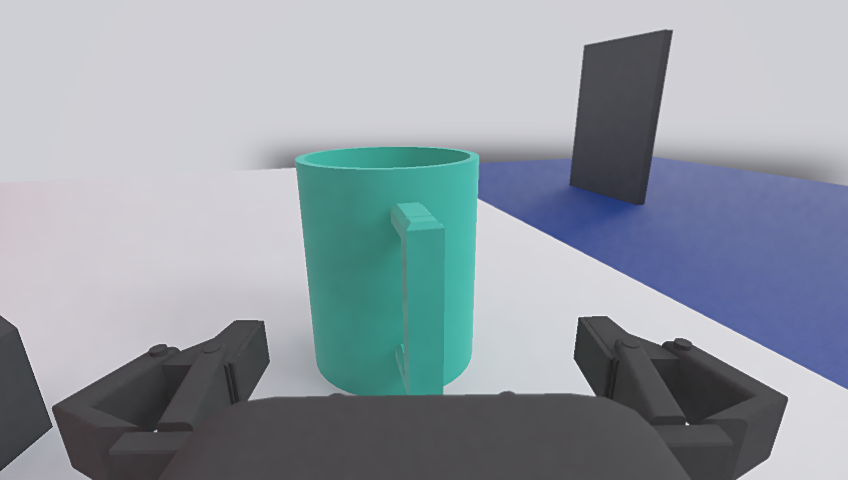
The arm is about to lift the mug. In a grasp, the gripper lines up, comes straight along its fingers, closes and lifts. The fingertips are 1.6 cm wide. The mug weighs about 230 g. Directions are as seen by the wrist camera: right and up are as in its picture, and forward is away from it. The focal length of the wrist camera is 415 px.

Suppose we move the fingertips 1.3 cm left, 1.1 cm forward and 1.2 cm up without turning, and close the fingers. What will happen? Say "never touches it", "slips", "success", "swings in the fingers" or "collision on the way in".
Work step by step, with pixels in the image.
Open fingertips: [242, 300] and [527, 297]
Their height above the table: 5.0 cm
Way in: clear.
The fingers overlap it by 2.1 cm from their tips.
Width at the pads: 1.1 cm
Once gripped, the pads press on it head-on.
Weight: about 230 g
Center of mass: [394, 276]
The pads can hold that.
Answer: success

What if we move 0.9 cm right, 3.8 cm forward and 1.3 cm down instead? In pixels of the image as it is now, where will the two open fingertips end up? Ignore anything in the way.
[321, 348] and [564, 346]

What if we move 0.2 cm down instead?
[267, 346] and [575, 342]

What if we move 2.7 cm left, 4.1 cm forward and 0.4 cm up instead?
[241, 308] and [480, 305]

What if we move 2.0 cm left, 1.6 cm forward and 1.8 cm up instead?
[231, 283] and [508, 280]
